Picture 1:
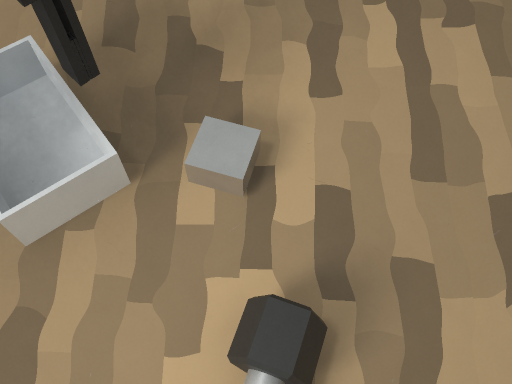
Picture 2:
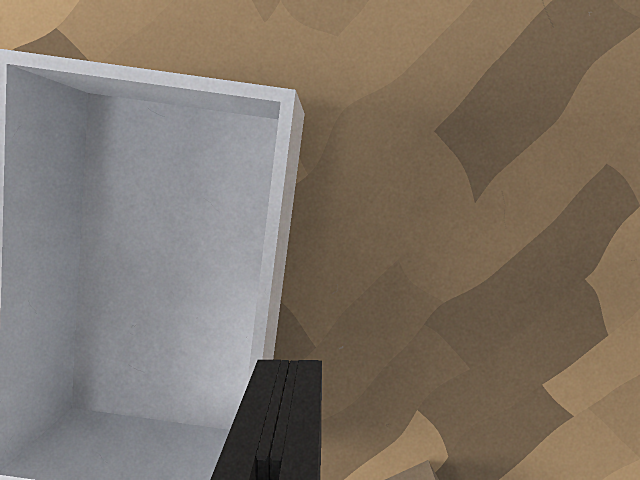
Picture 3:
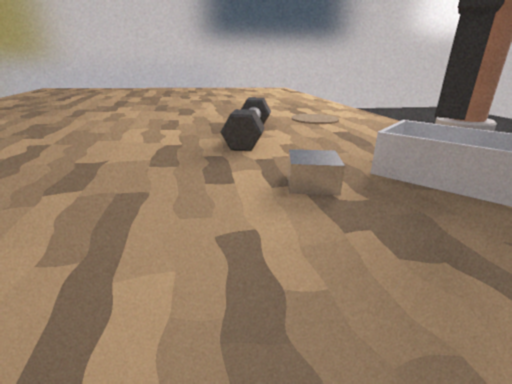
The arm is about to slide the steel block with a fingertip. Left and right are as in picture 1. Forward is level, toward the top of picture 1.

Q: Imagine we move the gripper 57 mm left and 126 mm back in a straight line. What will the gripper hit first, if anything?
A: Nothing
